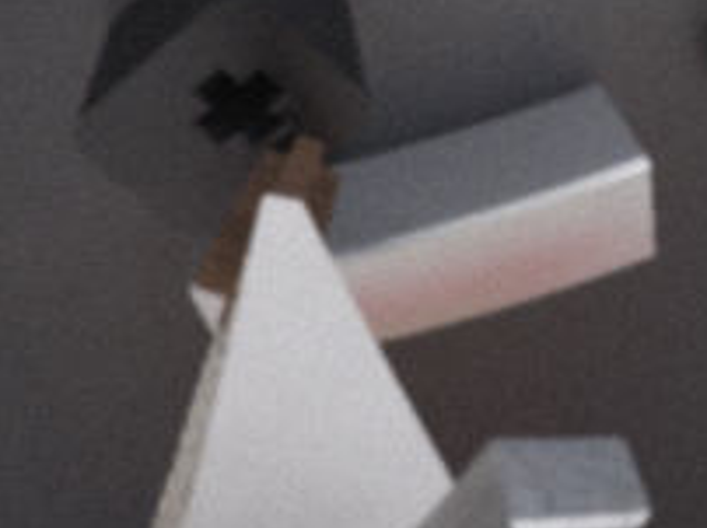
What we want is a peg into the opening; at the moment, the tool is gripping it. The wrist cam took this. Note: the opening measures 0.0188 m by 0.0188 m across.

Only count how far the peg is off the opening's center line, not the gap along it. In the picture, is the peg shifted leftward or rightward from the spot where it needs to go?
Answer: It's shifted rightward.
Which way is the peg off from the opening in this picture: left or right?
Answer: right
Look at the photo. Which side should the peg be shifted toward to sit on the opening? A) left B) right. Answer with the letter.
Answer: A
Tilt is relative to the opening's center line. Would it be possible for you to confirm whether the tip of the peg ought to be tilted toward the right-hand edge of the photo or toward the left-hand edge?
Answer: It ought to be tilted toward the left-hand edge.
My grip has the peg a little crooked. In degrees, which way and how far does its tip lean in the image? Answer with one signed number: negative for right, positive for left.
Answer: -10°
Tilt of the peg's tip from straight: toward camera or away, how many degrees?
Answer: Away, 19°
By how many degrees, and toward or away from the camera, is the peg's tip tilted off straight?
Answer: 19 degrees, away from the camera.
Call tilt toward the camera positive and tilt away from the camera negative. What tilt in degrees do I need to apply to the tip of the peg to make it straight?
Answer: +19°
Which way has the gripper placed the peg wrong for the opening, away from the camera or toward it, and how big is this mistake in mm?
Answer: Away from the camera, 14 mm.
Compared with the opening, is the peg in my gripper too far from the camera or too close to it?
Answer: It's too far from the camera.
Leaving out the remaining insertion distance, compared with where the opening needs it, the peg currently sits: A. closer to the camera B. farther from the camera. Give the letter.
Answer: B
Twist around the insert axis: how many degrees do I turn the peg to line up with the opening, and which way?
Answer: 31°, clockwise
